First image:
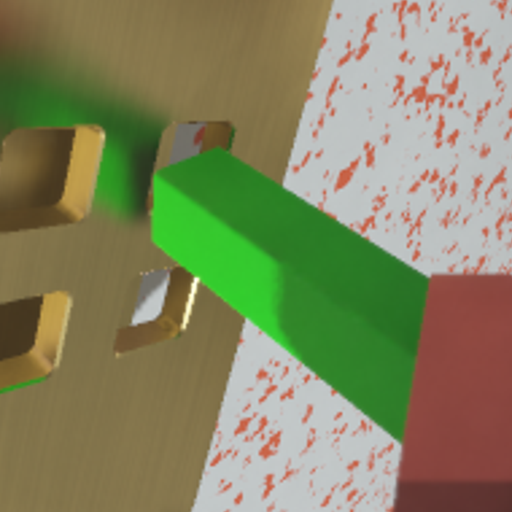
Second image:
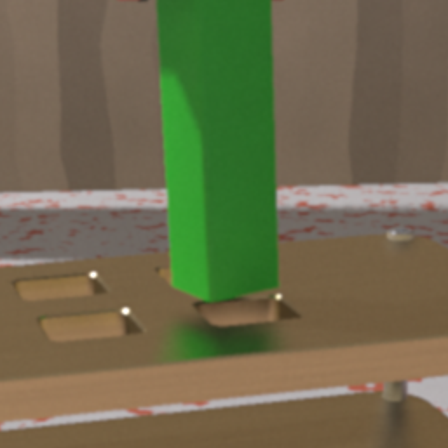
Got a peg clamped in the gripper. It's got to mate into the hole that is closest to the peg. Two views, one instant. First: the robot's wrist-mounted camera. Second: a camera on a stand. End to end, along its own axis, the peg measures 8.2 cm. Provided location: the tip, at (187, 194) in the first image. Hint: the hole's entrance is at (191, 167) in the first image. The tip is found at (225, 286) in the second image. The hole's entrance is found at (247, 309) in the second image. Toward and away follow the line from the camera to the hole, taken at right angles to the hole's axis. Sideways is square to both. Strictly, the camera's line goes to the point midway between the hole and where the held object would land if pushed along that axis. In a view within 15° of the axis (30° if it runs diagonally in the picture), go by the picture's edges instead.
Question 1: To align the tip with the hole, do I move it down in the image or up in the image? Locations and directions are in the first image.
up
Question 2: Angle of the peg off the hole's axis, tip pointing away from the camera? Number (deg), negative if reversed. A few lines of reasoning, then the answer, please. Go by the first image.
If it were straight, the peg would be seen about 49° from end-on
It's seen about 51° from end-on
Its tail end leans 51 - 49 = 2° away from the camera, so its tip points towards the camera
So: -2
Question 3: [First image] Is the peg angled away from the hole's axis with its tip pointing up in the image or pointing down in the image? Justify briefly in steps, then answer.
Tip at (187, 194)
30 mm back along its center line: (324, 292)
If it were straight, that would be at (324, 285)
The difference has a component of 5.9 px down in the image
At about 7.29 px/mm, that's 5.9 / 7.29 = 0.8 mm
Its tail end leans asin(0.8 / 30) = 2° that way, so its tip points up in the image
So: up
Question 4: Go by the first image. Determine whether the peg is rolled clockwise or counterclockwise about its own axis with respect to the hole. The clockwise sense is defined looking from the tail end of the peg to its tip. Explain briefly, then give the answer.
Across its tip, its midline runs from (152, 209) to (219, 181)
Matched to the hole, that would run from (154, 199) to (218, 190)
So it's rolled about 15° counterclockwise
So: counterclockwise
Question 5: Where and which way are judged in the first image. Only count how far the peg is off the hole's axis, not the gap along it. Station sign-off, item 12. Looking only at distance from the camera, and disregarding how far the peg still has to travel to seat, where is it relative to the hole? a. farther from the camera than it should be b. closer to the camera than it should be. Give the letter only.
b
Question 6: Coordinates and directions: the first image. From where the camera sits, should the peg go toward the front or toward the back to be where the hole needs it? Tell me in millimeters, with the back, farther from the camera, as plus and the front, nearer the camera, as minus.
+1.3 mm
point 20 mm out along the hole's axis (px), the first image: (275, 219)
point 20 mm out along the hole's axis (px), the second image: (247, 191)
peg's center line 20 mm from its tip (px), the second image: (220, 168)
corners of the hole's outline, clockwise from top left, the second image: (191, 302), (277, 294), (306, 316), (215, 325)
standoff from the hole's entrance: 3.6 mm
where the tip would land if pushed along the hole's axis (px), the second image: (225, 306)
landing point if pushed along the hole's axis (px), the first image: (174, 185)
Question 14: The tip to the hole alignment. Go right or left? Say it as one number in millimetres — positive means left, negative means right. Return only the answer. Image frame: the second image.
-3.8
